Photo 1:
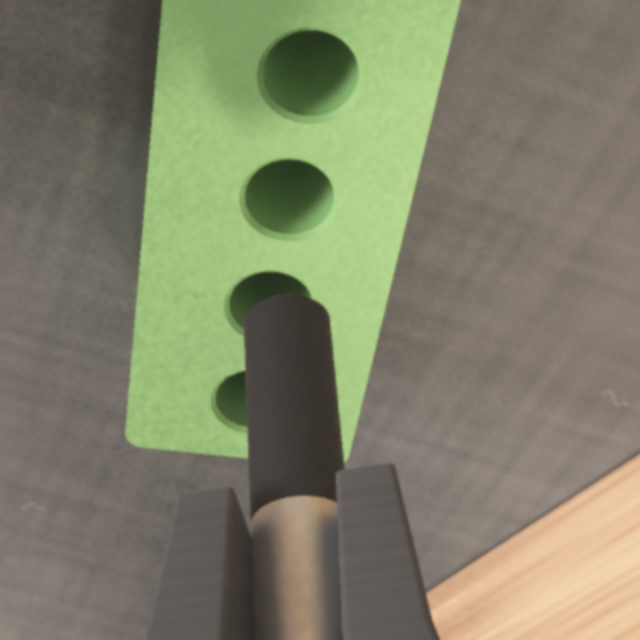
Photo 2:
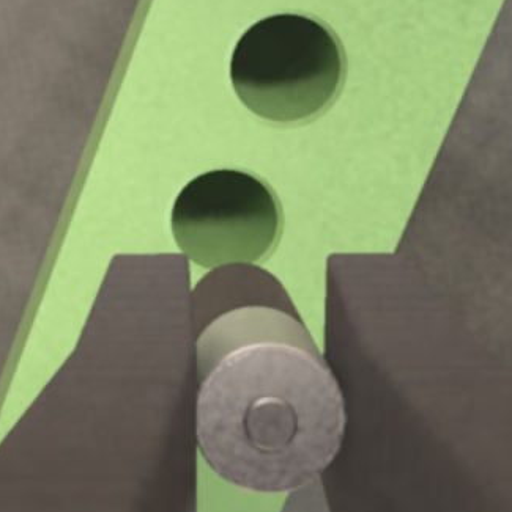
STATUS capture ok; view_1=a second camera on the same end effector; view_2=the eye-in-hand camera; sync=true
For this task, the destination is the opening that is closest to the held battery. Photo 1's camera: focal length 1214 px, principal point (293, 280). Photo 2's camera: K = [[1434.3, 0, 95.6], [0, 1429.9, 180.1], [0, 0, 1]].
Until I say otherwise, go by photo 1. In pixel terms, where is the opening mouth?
(289, 200)
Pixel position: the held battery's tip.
(286, 320)
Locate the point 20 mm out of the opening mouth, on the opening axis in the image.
(289, 287)
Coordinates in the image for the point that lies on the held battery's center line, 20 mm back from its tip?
(296, 459)
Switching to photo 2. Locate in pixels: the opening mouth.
(224, 222)
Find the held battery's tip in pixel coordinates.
(238, 314)
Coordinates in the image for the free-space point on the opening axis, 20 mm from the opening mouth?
(234, 277)
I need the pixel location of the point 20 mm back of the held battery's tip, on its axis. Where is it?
(250, 352)
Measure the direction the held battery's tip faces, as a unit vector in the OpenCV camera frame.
[0.05, -0.07, 1.00]
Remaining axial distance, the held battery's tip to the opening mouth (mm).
27.9 mm
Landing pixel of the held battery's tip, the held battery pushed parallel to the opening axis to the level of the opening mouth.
(224, 231)
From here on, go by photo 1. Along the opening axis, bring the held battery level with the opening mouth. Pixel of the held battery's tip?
(287, 193)
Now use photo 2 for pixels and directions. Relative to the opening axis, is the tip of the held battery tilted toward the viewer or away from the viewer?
Away
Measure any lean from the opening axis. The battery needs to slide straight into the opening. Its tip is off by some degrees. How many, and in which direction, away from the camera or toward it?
11 degrees, away from the camera.
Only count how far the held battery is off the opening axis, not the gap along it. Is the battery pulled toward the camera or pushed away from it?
pushed
